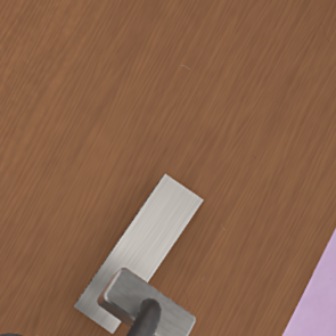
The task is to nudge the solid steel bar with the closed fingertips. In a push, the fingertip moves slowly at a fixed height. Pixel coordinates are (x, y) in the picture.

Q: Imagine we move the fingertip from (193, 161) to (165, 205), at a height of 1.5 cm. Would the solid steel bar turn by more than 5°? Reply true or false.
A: false
